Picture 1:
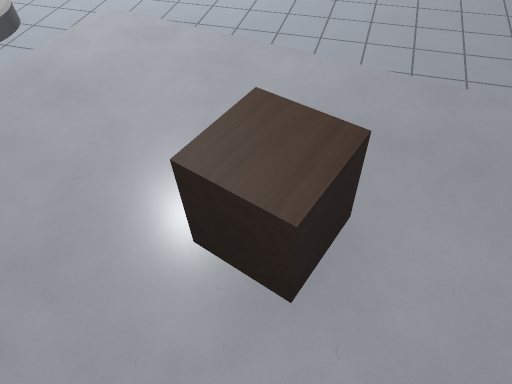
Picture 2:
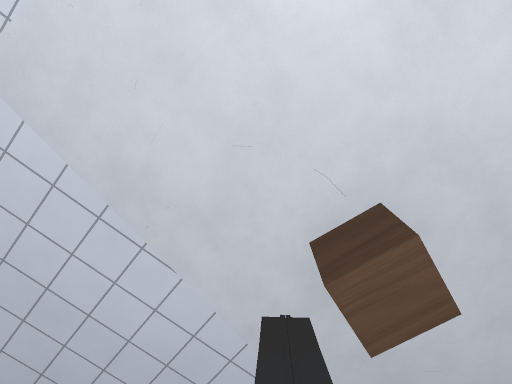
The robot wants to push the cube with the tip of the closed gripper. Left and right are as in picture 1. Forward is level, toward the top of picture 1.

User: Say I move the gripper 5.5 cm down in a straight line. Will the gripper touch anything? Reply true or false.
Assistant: false
